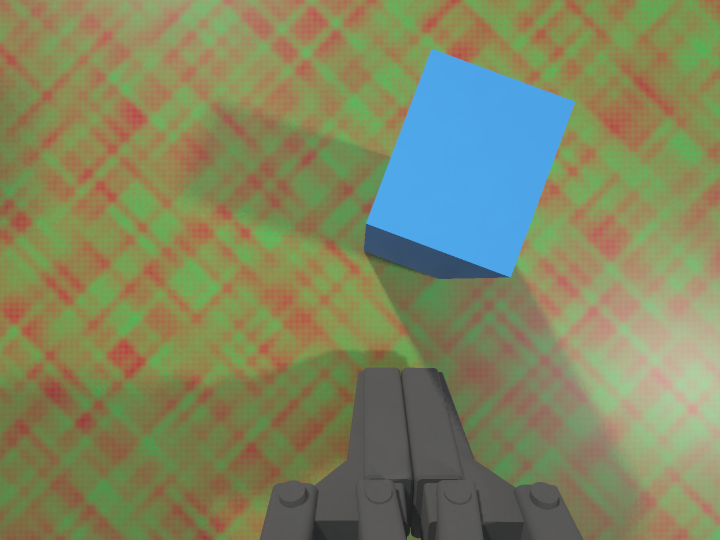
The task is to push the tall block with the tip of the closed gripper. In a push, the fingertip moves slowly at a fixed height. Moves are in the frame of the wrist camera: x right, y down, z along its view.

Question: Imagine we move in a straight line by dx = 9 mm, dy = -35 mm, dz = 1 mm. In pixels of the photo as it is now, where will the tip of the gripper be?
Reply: (434, 258)

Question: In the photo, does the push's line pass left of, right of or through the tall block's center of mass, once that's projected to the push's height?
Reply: Right of it

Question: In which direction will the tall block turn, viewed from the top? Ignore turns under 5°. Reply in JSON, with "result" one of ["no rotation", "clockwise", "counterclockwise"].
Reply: {"result": "counterclockwise"}

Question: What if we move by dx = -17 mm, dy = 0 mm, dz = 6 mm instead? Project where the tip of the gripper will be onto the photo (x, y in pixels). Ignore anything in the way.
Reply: (335, 387)

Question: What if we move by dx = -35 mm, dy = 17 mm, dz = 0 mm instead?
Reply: (262, 459)
